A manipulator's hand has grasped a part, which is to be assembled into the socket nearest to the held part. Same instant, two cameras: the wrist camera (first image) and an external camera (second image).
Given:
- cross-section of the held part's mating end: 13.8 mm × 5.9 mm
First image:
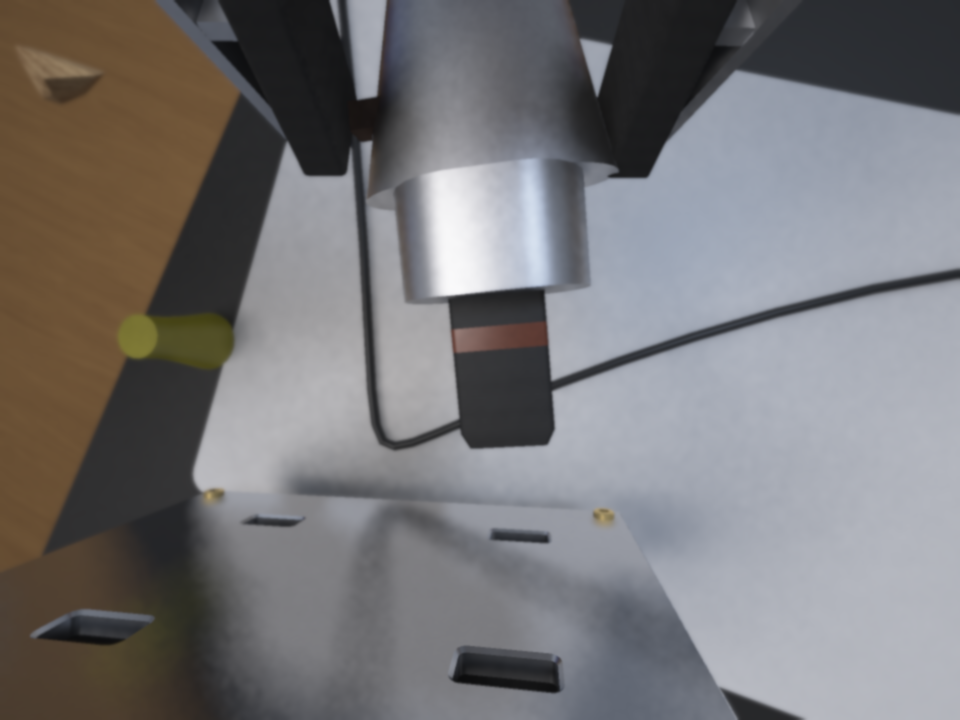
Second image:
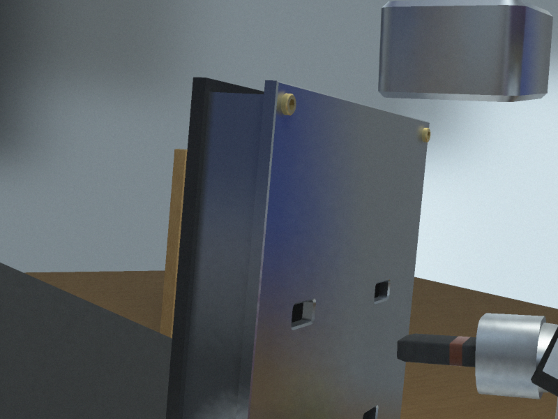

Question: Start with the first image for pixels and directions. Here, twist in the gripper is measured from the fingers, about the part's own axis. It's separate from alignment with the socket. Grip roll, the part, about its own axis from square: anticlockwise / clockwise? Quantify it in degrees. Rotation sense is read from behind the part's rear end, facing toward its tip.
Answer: Clockwise, 8 degrees
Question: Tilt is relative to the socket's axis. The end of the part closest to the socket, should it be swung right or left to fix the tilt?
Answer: It should be swung left.
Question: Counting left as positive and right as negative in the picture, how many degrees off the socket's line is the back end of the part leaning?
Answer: 5°
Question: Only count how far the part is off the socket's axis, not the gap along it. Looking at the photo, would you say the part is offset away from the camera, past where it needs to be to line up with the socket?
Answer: Yes
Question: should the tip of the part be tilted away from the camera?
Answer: no
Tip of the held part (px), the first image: (509, 442)
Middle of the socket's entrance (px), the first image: (506, 667)
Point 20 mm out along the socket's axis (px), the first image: (508, 524)
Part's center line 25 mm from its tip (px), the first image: (495, 274)
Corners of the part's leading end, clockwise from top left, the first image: (474, 440), (547, 436), (548, 445), (469, 449)
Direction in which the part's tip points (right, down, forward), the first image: [0.09, 0.99, 0.08]
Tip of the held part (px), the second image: (402, 346)
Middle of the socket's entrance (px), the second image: (303, 313)
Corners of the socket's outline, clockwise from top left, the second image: (293, 305), (315, 300), (313, 321), (291, 328)
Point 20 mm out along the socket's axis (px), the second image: (367, 325)
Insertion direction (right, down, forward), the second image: [-0.88, -0.11, 0.46]
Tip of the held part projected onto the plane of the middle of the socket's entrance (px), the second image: (302, 327)
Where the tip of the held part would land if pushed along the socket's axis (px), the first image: (507, 648)
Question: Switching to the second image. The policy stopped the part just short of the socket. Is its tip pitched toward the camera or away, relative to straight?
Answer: Its tip is pitched toward the camera.
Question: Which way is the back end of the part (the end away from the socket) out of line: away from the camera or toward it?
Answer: Away from the camera
